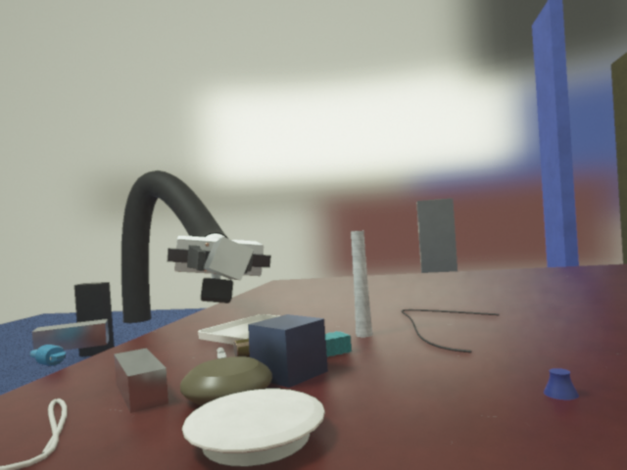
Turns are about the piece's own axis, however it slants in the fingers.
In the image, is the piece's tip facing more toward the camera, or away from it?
toward

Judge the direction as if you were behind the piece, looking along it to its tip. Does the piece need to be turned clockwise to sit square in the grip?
yes
